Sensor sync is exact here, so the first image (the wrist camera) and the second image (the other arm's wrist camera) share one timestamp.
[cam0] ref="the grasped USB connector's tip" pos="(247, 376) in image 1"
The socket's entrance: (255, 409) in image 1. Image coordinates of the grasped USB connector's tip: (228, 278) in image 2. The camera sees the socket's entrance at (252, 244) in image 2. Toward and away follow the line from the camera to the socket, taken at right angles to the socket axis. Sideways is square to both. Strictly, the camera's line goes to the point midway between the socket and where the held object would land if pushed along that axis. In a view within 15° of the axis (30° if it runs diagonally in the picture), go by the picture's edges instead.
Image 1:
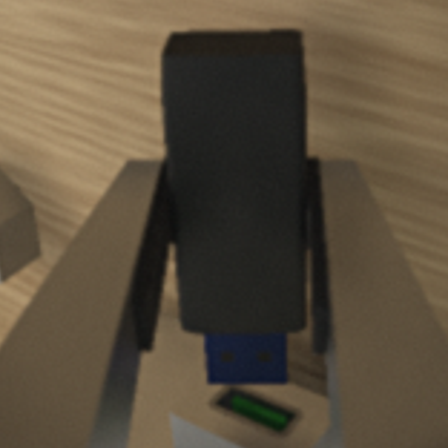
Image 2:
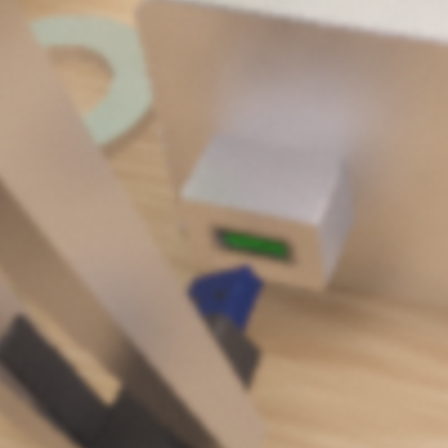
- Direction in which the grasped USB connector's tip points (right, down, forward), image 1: [0.01, 0.92, 0.39]
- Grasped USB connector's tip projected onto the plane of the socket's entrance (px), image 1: (249, 417)
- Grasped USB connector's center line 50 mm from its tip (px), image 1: (234, 59)
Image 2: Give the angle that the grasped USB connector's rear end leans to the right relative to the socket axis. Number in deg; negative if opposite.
2.8
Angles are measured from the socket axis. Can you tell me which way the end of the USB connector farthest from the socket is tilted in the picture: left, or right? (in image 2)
Right
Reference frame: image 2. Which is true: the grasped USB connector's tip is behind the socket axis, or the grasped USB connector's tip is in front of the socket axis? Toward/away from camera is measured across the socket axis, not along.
In front
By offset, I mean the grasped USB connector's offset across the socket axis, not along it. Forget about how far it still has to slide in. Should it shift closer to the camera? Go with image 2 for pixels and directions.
No
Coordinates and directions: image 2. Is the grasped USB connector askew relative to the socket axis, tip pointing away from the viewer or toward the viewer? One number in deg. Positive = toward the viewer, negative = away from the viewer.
1.4
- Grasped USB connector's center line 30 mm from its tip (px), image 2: (162, 439)
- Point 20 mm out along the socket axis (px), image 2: (206, 340)
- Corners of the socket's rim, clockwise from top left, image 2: (213, 226), (287, 241), (290, 262), (218, 247)
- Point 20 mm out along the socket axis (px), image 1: (252, 314)
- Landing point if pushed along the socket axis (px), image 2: (249, 235)
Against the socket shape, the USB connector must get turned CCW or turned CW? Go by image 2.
CW
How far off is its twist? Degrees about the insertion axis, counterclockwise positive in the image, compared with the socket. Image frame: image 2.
+31.3
